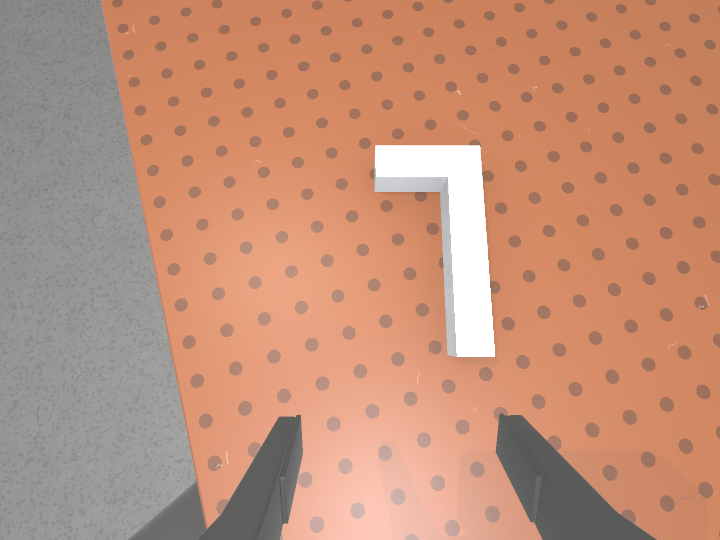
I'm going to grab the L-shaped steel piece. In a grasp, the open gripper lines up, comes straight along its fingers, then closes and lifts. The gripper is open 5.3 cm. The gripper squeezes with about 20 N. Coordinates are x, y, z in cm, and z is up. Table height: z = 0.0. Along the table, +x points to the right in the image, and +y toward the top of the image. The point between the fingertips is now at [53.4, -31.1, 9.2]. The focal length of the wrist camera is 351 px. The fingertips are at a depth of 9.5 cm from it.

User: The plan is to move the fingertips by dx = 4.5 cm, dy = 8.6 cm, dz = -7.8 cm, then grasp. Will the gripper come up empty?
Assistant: No
